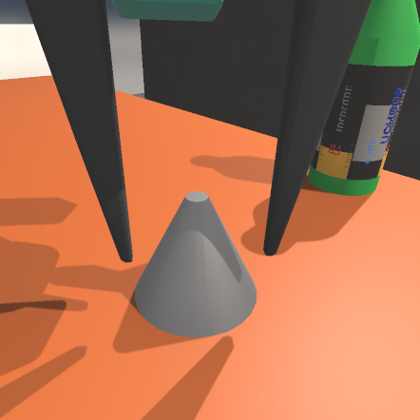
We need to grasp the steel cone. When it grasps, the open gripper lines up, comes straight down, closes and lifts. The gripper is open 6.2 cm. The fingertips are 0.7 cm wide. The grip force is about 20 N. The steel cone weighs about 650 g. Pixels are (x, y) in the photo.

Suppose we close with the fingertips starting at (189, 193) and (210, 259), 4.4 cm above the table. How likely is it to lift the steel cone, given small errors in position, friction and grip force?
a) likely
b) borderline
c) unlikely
b
